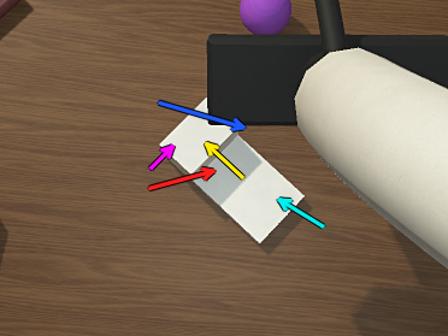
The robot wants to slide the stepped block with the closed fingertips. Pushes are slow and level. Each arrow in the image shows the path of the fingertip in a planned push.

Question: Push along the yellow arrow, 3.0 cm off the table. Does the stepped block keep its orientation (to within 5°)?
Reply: Yes.
